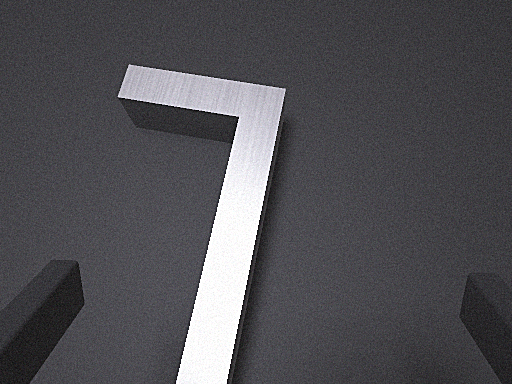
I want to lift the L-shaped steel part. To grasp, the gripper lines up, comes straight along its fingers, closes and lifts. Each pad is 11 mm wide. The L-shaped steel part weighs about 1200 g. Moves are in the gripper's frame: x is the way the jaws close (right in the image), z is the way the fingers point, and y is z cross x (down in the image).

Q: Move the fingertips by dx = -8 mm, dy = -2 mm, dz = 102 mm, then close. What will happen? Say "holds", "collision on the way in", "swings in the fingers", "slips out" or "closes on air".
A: closes on air

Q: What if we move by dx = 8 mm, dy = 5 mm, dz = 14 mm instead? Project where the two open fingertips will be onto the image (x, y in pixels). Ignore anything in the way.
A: [130, 270] and [466, 280]
